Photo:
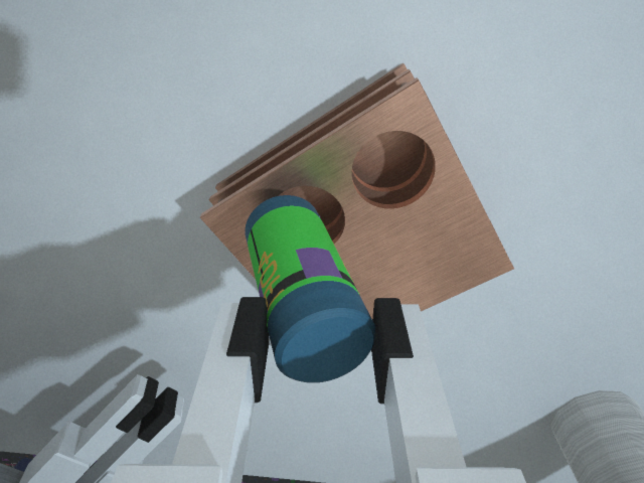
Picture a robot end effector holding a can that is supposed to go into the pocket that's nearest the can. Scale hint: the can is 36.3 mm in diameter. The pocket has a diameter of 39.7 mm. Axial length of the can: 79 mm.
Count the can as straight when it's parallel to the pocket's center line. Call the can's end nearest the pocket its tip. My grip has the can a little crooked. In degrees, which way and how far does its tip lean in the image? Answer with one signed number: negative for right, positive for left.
16.3°

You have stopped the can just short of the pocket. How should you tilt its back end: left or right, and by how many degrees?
Left, 16.3°

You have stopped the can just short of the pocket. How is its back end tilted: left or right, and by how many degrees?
Right, 16.3°

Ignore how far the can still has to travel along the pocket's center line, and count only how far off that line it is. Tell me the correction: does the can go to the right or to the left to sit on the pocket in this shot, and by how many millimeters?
To the right, 11.6 millimeters

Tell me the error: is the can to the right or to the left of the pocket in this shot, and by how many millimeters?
To the left, 11.6 millimeters

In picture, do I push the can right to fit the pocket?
Yes

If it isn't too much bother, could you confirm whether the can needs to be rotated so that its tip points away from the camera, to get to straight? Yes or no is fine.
Yes

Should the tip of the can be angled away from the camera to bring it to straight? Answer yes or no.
yes

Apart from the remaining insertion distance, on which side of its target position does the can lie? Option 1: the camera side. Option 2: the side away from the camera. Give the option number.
1

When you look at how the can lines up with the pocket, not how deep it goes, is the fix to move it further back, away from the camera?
Yes
